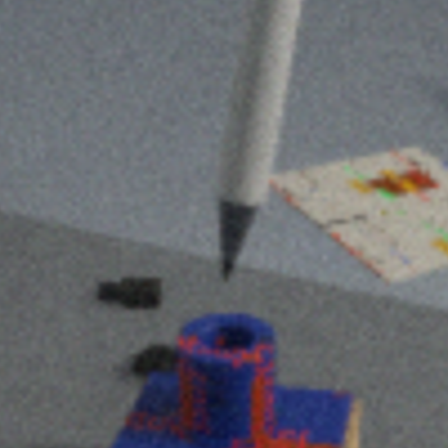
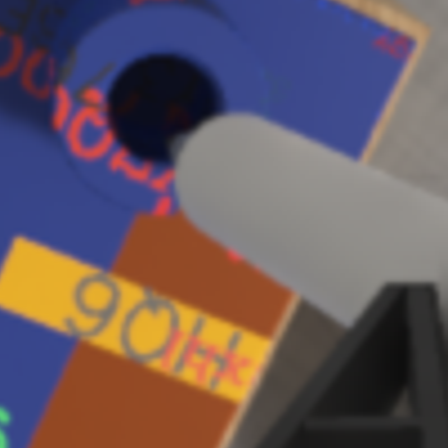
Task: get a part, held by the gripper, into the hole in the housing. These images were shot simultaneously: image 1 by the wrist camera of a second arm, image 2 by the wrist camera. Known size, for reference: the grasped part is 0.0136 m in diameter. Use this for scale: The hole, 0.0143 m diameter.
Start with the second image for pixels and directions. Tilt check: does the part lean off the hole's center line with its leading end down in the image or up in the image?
down
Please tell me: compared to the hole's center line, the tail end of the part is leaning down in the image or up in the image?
up
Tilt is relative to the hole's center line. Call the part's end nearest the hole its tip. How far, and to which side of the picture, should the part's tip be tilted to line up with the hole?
12° to the right
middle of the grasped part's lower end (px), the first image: [225, 279]
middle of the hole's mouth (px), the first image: [226, 336]
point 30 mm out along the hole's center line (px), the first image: [223, 237]
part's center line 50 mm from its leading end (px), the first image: [257, 95]
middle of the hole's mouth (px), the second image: [162, 110]
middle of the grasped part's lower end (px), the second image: [173, 142]
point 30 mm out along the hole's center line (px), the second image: [182, 166]
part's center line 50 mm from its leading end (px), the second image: [323, 225]
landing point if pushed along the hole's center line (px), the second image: [162, 111]
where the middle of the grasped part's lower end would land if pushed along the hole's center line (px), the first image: [226, 337]
